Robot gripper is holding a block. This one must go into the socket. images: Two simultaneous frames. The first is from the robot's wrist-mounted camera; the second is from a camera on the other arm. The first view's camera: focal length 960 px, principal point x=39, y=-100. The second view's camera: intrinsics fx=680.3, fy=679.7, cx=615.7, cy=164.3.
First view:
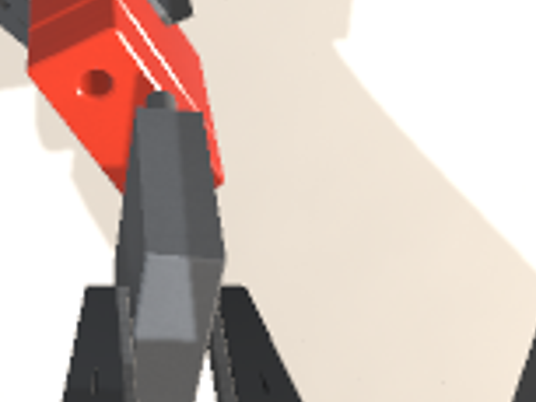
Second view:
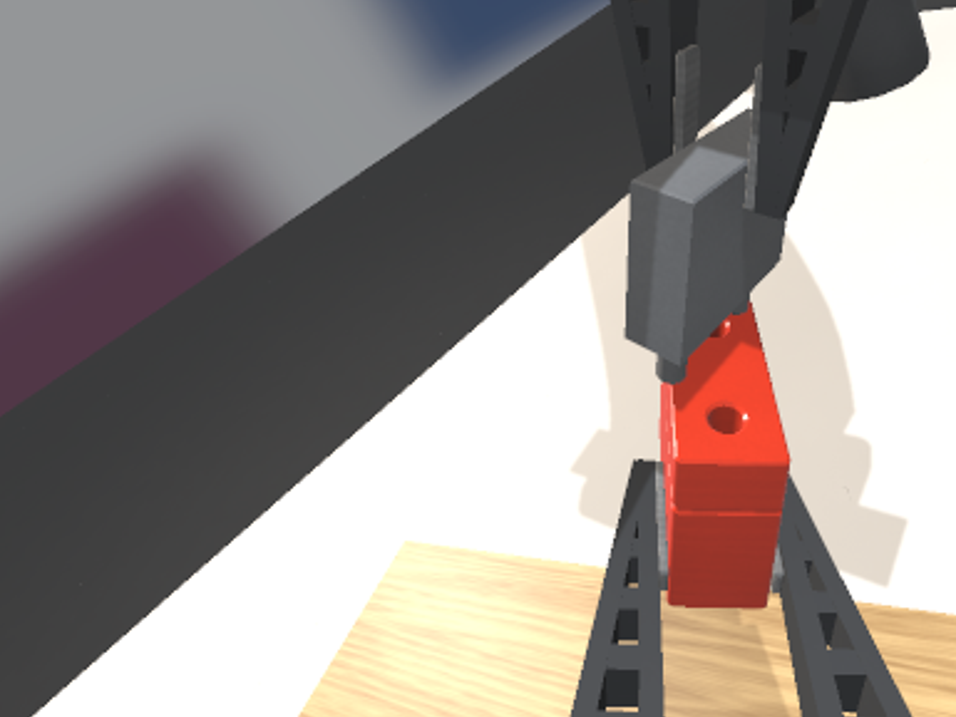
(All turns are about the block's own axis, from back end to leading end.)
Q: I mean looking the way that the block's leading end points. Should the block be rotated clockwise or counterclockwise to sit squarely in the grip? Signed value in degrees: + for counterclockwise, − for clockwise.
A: 4
